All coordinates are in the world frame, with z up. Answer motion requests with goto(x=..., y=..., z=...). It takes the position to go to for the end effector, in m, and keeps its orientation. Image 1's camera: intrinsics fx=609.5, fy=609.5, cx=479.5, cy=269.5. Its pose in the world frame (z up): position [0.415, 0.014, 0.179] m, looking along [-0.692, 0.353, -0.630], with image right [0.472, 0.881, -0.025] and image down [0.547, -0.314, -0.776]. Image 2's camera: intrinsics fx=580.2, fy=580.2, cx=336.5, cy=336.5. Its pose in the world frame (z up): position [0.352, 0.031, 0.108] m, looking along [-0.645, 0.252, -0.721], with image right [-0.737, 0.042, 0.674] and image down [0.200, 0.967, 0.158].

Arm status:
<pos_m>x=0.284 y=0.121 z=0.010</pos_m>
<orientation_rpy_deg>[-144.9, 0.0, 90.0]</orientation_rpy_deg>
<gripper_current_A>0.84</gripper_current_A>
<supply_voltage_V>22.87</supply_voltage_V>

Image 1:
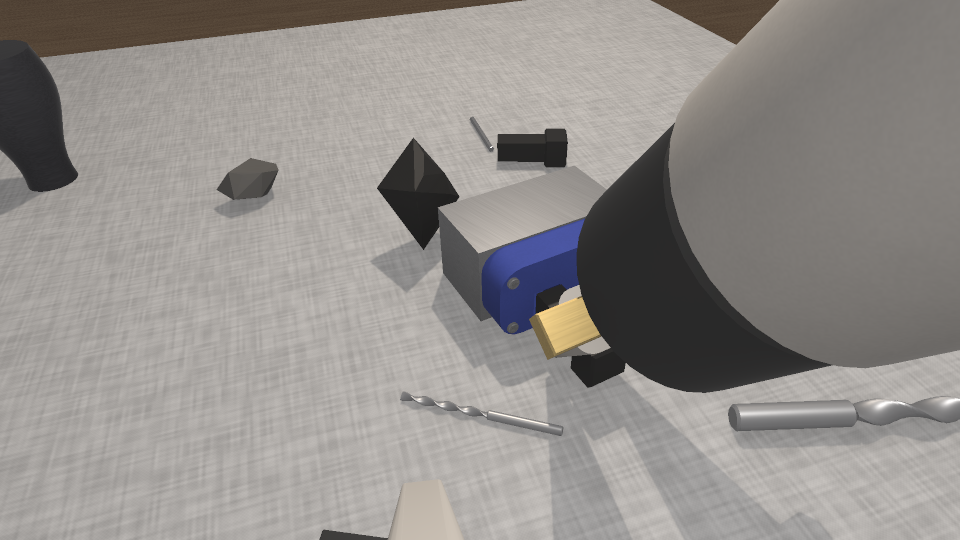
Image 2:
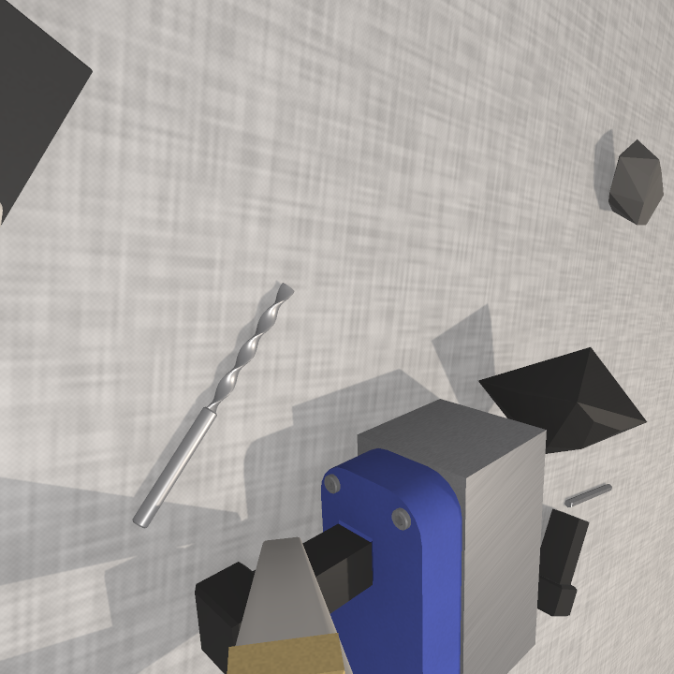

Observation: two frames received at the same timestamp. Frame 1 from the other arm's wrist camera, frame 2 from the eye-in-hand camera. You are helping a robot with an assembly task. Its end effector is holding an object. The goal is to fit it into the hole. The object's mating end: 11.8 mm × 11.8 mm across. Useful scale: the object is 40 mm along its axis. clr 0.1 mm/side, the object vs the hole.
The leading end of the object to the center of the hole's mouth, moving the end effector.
goto(x=0.283, y=0.121, z=0.009)
